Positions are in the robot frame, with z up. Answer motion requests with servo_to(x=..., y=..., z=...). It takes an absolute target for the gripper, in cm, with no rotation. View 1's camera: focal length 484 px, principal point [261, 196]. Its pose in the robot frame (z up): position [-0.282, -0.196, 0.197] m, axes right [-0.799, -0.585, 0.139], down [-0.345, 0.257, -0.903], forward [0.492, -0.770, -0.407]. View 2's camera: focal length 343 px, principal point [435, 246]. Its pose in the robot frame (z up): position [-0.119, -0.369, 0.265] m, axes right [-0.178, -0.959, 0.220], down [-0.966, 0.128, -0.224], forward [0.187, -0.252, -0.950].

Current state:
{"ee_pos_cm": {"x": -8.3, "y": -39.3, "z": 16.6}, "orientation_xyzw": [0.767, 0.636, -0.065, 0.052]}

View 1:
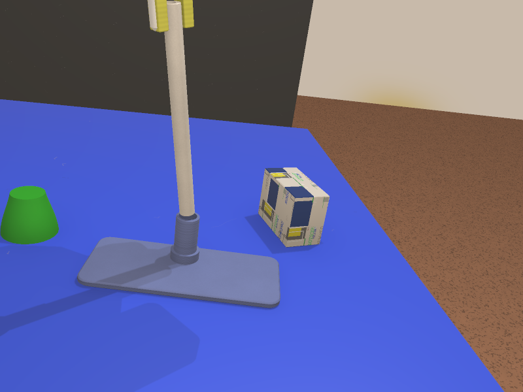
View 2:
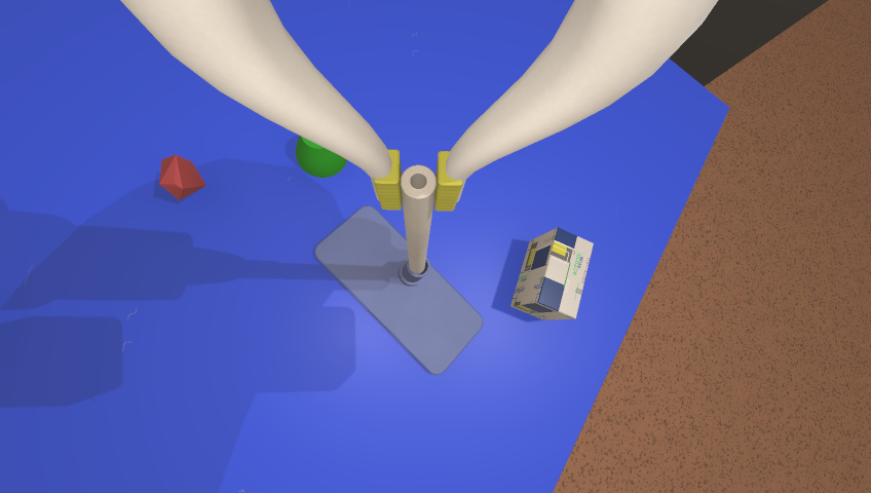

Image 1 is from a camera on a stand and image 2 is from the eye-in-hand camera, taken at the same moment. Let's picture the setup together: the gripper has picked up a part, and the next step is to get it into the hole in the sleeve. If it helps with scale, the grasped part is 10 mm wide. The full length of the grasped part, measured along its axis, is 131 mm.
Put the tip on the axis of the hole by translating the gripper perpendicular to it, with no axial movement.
servo_to(x=-8.2, y=-39.5, z=16.6)
